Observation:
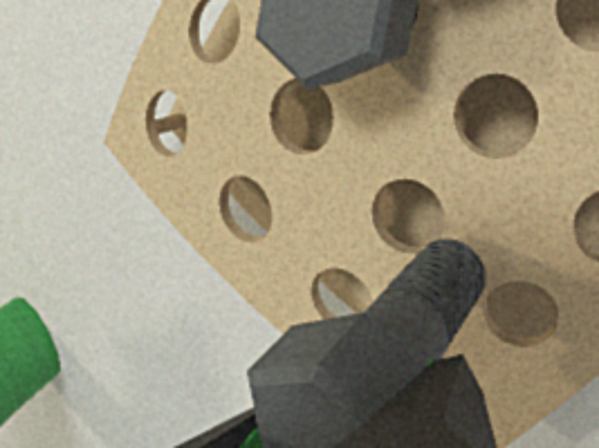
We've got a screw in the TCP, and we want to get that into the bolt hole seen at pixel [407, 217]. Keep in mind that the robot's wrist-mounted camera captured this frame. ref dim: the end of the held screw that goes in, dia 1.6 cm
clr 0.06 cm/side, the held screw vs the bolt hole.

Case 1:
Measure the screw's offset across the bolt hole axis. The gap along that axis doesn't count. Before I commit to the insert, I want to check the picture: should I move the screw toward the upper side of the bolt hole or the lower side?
Move it toward the upper side in the picture.
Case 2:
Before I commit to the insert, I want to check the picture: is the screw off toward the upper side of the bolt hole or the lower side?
It's off toward the lower side in the picture.
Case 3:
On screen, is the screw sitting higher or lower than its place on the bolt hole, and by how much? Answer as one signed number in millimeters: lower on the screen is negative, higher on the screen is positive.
-11 mm
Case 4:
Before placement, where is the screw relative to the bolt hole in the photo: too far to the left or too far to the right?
It's too far to the right.
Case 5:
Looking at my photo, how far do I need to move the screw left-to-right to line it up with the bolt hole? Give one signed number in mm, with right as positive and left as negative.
-10 mm
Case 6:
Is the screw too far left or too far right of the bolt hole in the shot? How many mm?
Right, 10 mm
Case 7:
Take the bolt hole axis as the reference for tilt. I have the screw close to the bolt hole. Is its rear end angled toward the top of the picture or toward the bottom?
Bottom
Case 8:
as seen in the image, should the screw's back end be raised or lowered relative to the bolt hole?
it should be raised.
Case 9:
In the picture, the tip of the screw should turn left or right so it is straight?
left
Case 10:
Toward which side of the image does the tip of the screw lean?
Right
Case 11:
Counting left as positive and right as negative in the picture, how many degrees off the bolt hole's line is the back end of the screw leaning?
6°
